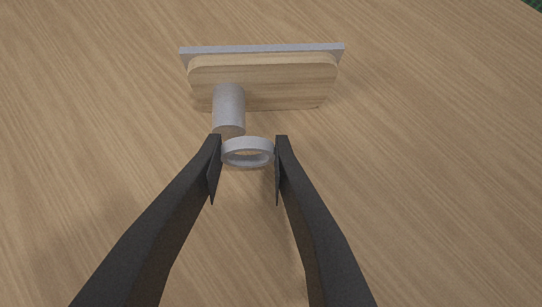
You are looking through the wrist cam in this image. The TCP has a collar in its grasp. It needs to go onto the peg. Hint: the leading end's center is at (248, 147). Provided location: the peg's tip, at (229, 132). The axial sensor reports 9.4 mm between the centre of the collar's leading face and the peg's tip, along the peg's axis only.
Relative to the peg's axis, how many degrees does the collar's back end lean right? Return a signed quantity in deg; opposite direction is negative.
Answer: 0

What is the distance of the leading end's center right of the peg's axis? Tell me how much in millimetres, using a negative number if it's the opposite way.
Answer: +10.1

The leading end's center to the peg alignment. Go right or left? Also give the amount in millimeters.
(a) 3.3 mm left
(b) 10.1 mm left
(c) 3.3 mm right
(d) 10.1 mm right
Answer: b

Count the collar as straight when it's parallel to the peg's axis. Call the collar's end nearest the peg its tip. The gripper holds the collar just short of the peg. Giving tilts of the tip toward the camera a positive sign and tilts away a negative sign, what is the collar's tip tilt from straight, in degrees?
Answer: -2°

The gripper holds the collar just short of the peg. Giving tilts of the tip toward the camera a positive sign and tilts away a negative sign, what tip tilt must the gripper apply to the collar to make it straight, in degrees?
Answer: +2°

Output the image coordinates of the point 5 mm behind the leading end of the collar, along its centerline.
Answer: (248, 156)

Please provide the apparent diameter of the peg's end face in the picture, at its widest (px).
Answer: 34 px

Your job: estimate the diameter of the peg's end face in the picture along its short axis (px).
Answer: 14 px

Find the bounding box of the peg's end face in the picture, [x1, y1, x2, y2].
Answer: [212, 124, 245, 139]

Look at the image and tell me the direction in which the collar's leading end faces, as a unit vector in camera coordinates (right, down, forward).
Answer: [-0.06, -0.92, 0.38]

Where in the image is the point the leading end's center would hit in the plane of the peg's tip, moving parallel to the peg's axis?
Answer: (247, 131)

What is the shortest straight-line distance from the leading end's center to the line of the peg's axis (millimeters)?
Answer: 10.1 mm
